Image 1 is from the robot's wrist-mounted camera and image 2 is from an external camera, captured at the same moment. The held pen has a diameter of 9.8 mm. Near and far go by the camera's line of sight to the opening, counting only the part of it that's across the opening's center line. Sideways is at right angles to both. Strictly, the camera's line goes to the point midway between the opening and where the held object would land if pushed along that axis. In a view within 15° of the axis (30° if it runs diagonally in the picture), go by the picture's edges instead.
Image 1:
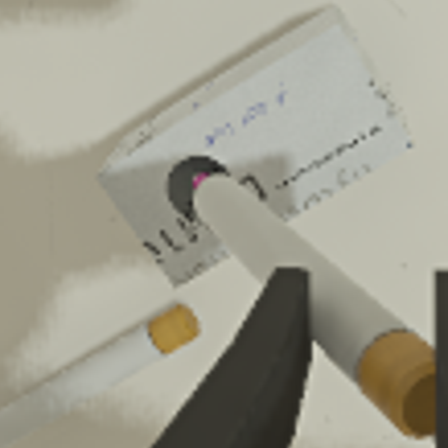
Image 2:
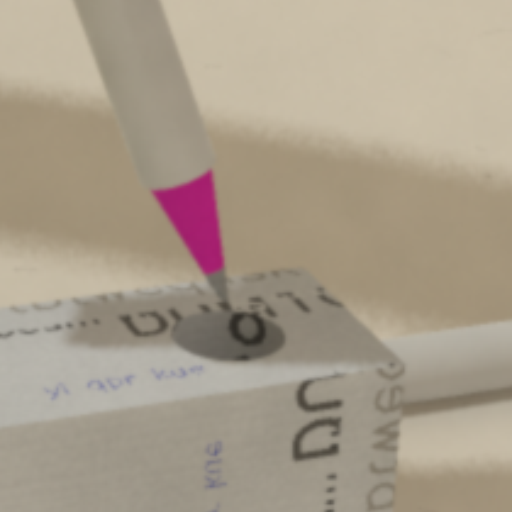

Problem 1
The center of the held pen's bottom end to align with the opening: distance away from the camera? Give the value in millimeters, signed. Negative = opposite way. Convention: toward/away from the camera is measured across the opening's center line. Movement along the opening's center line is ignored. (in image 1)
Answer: 4.5

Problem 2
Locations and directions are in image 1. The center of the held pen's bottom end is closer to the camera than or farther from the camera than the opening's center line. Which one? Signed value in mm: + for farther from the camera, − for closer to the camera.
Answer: -4.5

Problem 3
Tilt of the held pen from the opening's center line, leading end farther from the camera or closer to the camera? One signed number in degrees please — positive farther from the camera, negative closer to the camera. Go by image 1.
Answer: 11

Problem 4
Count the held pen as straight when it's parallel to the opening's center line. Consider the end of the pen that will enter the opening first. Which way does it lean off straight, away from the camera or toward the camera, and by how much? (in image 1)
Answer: Away from the camera, 11°

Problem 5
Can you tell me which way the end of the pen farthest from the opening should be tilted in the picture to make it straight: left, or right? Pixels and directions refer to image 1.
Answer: Left
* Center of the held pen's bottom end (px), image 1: (195, 176)
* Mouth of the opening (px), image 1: (199, 188)
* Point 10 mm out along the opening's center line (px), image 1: (194, 203)
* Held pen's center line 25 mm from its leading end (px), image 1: (228, 209)
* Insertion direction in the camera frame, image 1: [-0.10, -0.30, 0.95]
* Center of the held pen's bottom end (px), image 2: (224, 299)
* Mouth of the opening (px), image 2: (228, 335)
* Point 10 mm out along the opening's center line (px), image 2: (232, 263)
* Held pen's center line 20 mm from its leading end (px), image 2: (173, 157)
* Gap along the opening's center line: 7.2 mm
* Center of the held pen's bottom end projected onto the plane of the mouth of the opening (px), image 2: (221, 352)
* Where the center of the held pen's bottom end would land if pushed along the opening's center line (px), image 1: (199, 166)

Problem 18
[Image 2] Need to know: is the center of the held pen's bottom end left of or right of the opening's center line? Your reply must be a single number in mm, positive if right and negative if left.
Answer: -0.7

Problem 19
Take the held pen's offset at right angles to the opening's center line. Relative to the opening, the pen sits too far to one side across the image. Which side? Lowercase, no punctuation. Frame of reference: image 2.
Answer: left
